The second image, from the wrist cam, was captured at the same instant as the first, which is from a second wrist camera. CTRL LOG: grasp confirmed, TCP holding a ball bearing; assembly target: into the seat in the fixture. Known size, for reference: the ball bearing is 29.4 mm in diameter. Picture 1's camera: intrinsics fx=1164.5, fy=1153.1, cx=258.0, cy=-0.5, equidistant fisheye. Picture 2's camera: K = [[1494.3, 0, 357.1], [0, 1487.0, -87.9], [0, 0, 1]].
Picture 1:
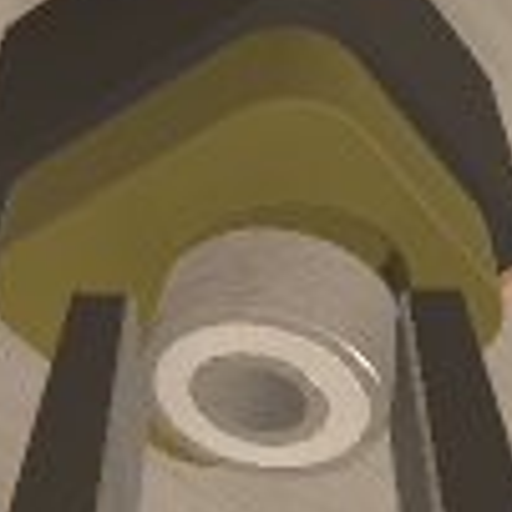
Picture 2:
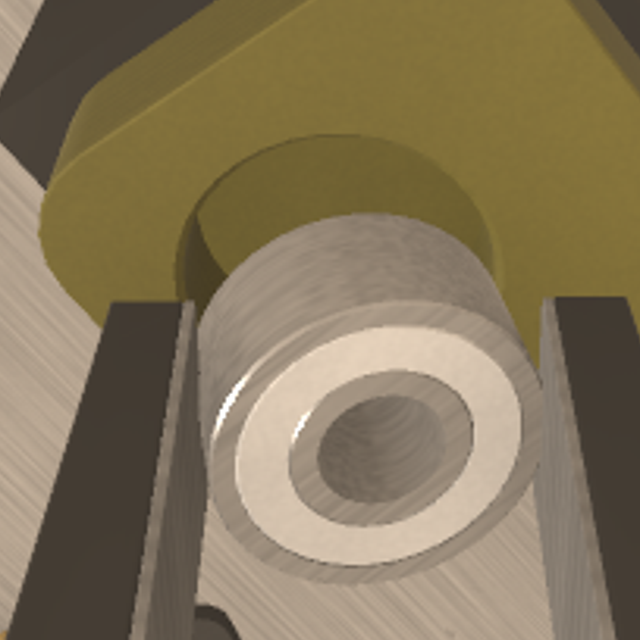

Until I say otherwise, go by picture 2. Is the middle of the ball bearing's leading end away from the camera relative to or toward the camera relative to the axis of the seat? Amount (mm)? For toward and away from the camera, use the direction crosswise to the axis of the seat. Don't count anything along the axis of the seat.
Away, 3.1 mm
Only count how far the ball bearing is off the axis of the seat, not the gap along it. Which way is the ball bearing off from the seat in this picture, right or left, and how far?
Right, 1.1 mm
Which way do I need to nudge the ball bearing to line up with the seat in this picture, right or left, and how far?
Left, 1.1 mm
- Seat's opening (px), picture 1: (288, 298)
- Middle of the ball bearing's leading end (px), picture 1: (281, 320)
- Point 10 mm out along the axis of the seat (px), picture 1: (290, 354)
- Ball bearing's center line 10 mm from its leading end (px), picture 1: (265, 378)
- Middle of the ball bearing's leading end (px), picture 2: (350, 351)
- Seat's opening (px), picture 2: (339, 278)
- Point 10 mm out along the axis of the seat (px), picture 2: (338, 342)
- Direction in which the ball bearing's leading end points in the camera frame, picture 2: [-0.20, -0.34, 0.92]
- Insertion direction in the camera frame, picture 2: [0.00, -0.35, 0.94]
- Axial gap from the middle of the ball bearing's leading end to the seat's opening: 7.1 mm
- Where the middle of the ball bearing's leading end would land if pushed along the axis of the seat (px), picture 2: (350, 305)
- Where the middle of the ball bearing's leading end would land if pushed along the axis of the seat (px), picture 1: (280, 281)
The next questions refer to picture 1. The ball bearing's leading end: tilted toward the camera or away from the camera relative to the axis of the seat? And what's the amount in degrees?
0°
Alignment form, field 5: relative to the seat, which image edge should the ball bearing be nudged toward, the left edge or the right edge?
Right edge
